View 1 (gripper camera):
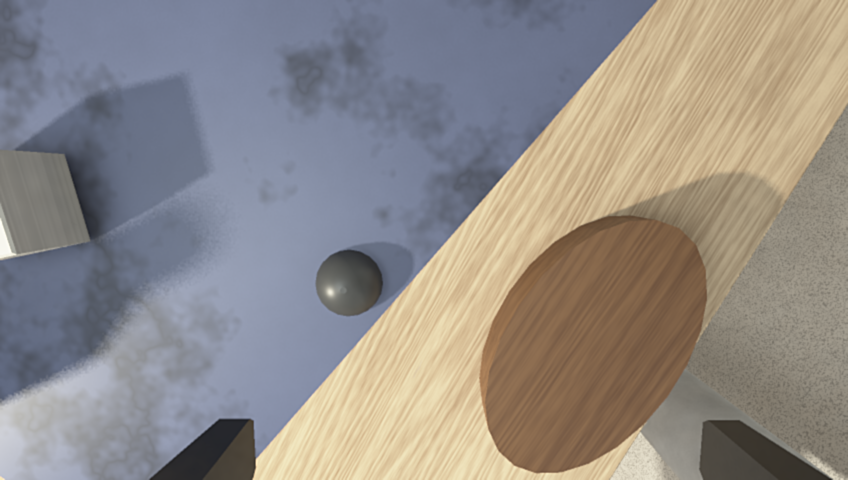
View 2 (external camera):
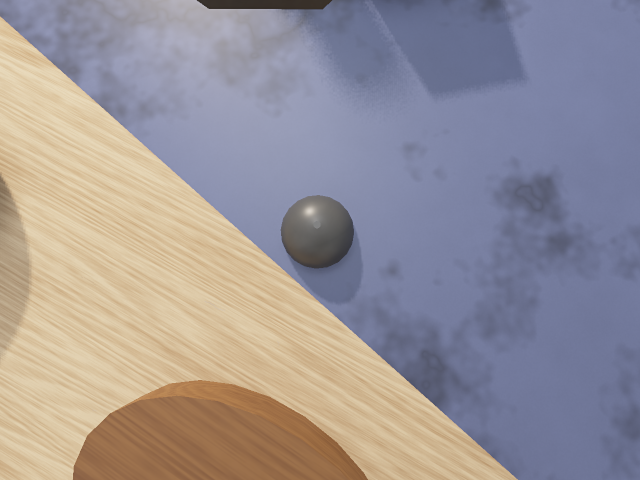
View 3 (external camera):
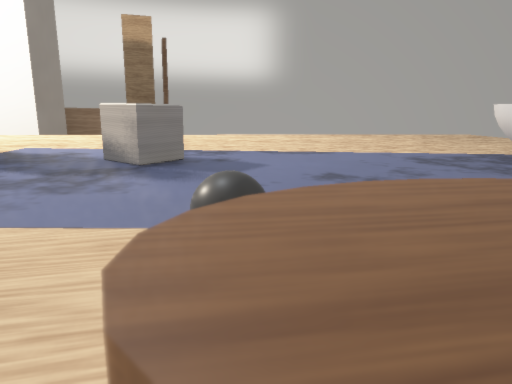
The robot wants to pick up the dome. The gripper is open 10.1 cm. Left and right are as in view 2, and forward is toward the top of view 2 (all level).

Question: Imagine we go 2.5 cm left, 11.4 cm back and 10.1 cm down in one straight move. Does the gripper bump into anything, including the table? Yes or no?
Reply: No
